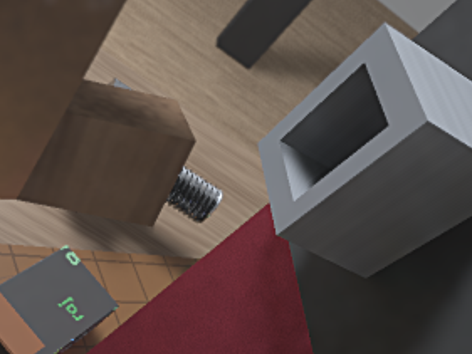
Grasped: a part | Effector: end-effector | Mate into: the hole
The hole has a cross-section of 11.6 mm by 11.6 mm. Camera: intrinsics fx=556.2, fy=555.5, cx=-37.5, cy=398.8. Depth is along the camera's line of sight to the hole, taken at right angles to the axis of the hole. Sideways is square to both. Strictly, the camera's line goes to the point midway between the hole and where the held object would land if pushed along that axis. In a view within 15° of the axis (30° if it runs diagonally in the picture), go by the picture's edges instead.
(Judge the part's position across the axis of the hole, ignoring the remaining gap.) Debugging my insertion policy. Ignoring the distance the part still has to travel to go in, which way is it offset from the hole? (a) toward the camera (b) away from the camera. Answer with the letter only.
b
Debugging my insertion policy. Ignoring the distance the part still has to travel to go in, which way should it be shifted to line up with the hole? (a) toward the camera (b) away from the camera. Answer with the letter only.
a
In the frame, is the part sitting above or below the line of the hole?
Below
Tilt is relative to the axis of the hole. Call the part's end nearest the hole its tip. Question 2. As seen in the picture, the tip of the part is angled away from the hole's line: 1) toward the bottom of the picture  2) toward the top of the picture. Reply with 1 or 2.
2
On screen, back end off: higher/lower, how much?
Lower, 12°
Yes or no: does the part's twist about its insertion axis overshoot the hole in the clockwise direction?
No
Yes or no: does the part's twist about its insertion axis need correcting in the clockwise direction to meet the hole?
Yes
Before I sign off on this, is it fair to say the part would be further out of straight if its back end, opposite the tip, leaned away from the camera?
Yes
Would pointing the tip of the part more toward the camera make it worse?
Yes
